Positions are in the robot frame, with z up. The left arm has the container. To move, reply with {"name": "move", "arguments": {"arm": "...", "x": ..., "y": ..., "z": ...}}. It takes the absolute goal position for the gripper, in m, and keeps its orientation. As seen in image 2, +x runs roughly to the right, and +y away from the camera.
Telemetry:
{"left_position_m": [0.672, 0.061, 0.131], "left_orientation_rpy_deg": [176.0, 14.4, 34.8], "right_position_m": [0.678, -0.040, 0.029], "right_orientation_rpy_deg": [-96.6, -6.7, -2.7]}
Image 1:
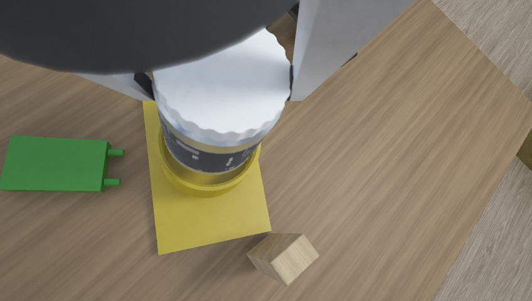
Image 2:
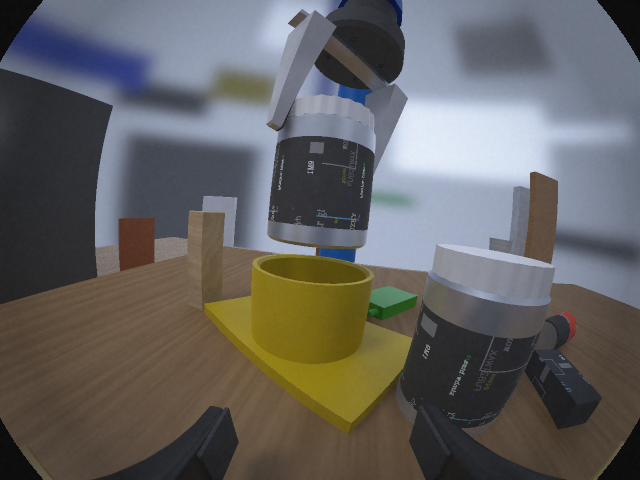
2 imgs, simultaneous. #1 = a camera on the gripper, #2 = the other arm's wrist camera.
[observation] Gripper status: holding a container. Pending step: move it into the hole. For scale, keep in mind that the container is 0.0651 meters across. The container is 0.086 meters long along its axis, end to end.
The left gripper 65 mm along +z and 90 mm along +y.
{"name": "move", "arguments": {"arm": "left", "x": 0.672, "y": 0.151, "z": 0.196}}
